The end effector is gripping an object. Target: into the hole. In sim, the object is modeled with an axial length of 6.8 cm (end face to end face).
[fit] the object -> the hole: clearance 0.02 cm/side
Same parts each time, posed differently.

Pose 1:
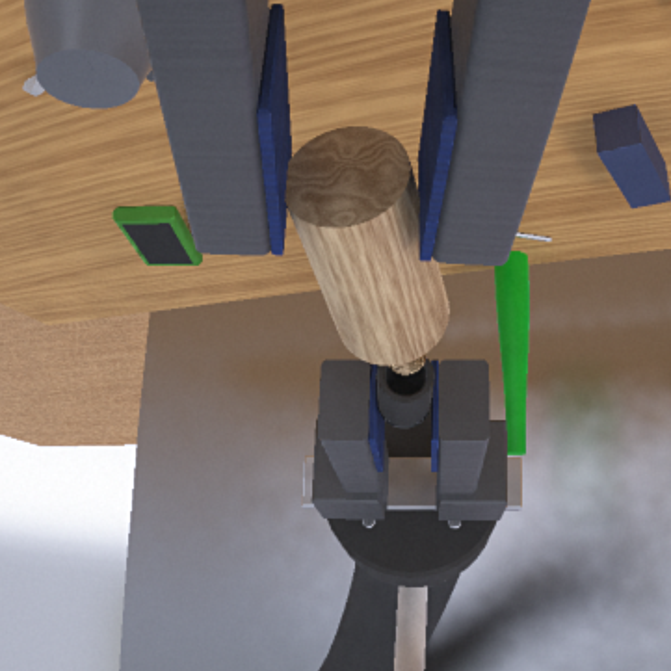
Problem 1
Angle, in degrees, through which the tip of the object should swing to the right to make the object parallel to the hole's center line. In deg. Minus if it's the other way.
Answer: -10.1
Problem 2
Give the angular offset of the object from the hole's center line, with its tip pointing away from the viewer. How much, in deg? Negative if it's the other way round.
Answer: -6.4
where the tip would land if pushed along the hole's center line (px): [405, 374]

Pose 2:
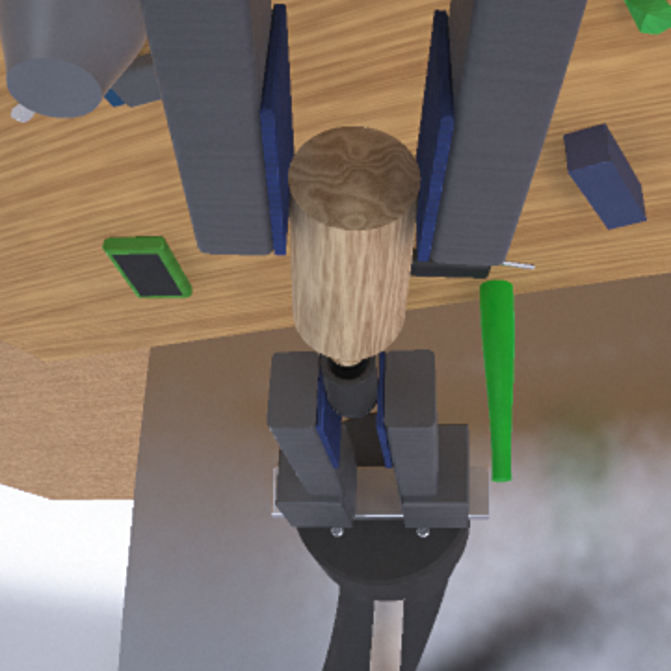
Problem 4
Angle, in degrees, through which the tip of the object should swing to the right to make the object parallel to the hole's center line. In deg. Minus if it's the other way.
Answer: 4.9
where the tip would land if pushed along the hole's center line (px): [350, 373]

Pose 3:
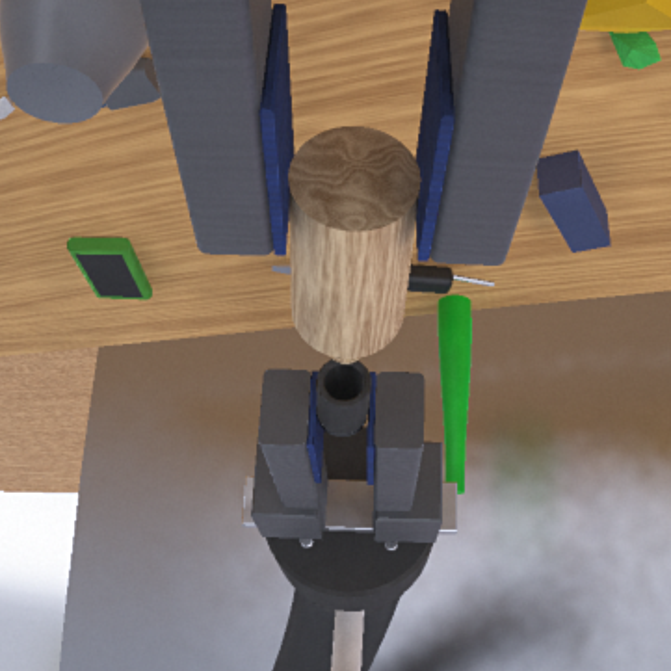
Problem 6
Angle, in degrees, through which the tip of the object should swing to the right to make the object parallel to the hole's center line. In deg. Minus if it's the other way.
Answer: 0.2
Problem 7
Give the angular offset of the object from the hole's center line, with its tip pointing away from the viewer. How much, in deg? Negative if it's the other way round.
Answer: 0.3
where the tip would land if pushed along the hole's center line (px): [343, 381]

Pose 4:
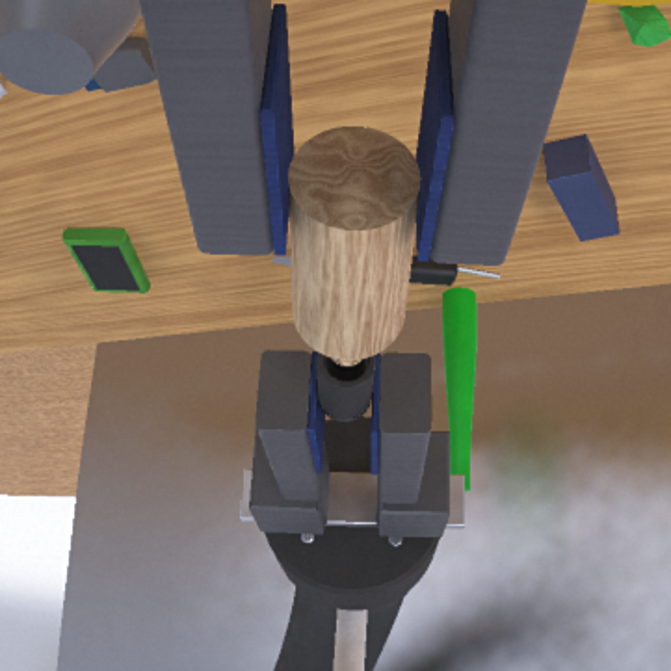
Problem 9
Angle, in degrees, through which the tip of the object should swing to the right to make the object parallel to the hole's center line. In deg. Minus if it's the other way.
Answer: 0.0
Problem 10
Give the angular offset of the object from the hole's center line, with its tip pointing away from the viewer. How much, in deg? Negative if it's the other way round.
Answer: 0.0
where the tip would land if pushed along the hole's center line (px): [346, 360]

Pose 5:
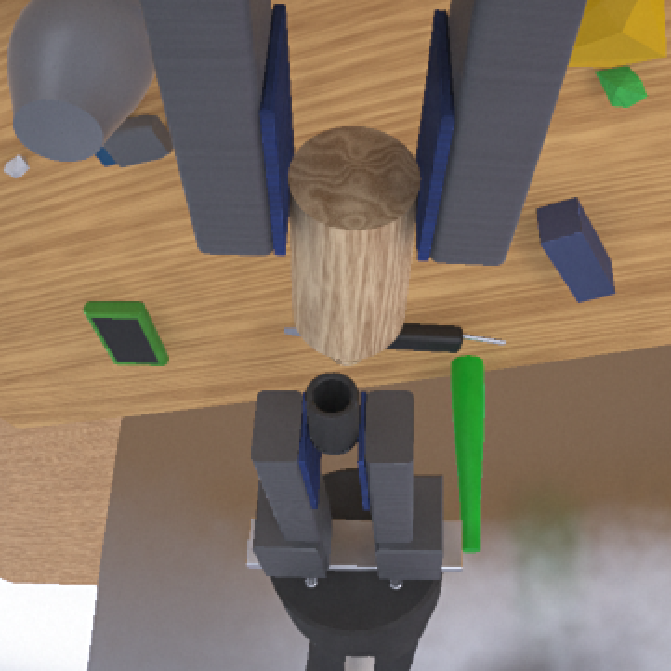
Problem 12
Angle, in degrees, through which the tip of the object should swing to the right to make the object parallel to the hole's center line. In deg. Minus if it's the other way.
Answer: 1.9
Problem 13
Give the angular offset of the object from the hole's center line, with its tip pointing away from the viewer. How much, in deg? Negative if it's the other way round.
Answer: 6.3
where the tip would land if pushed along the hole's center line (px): [348, 402]

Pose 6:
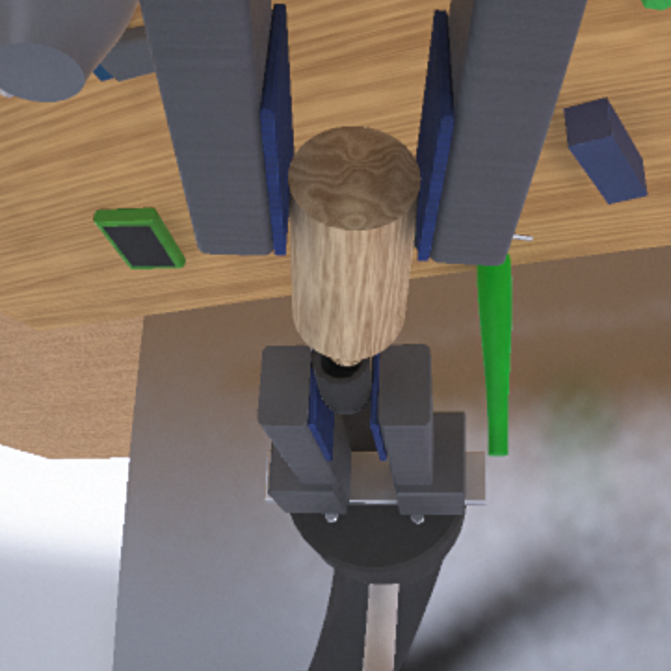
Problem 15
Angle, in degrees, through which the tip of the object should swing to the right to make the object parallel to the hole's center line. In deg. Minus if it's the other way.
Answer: 5.1
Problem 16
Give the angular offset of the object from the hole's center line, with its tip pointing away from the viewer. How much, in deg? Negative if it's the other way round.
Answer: -2.6
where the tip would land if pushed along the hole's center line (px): [349, 361]

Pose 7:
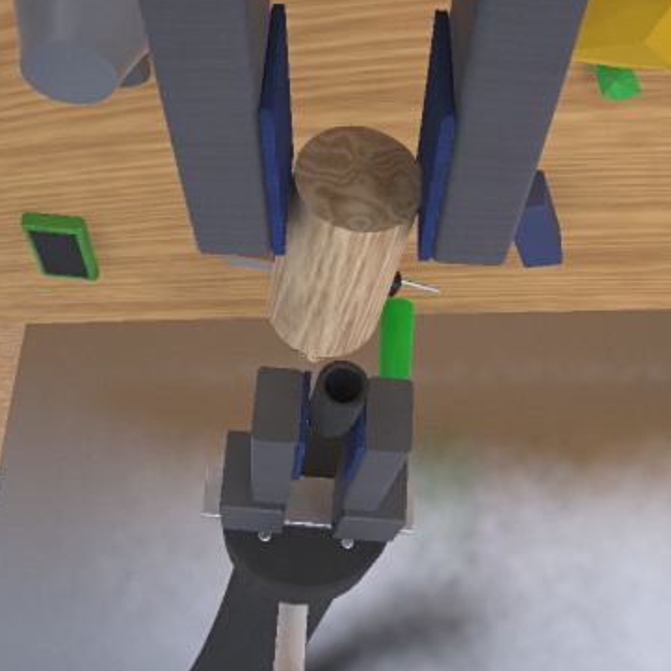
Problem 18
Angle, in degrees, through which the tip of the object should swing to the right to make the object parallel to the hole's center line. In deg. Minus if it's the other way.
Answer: 0.0
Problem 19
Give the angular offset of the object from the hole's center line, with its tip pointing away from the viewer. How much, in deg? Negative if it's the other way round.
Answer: 0.0
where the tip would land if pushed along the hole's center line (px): [300, 385]

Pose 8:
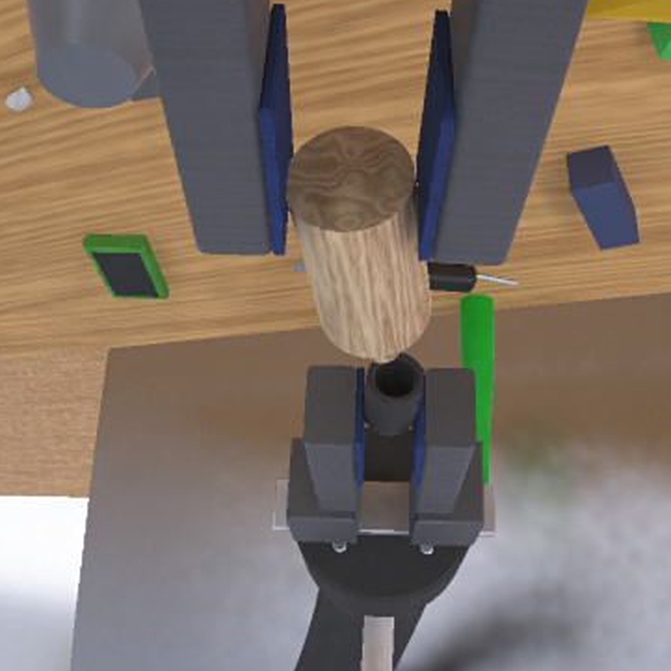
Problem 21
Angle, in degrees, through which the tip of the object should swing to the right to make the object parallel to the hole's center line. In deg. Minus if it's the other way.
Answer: -7.8
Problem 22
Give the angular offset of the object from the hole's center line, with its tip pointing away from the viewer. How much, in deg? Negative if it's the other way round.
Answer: 1.9
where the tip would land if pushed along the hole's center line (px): [379, 366]
